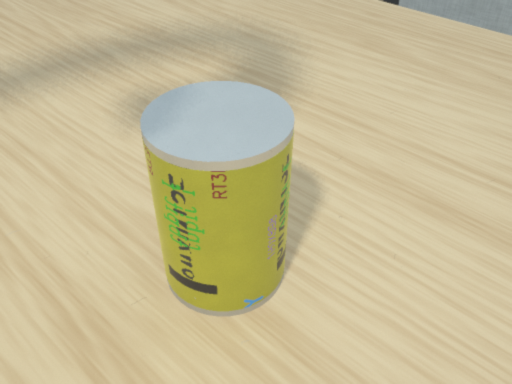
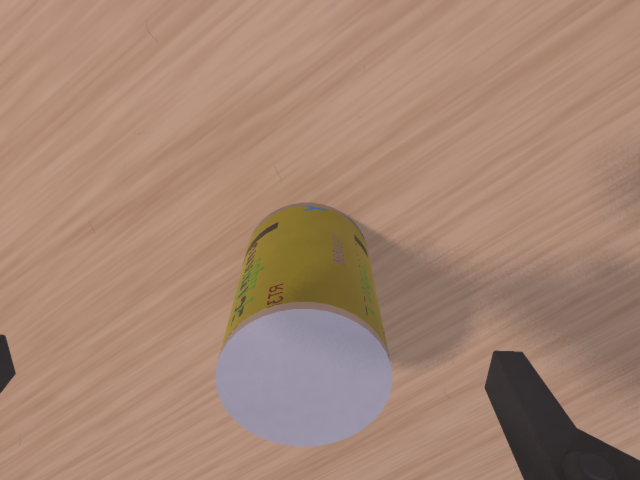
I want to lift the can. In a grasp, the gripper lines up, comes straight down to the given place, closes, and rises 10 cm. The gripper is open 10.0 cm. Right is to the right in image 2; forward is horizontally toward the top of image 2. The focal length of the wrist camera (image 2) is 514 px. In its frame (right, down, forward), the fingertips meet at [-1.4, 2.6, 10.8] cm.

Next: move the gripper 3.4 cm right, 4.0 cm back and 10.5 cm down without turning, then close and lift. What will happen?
A finger catches its edge, and pushes it aside.

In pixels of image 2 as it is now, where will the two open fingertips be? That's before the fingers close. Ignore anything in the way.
[246, 271] and [479, 279]

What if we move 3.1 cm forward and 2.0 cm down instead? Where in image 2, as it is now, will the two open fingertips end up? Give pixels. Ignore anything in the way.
[23, 181] and [480, 200]

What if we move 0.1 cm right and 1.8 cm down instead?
[52, 305] and [469, 319]

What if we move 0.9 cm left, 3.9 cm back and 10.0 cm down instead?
[141, 275] and [381, 283]

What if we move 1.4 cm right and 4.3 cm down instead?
[140, 257] and [491, 270]
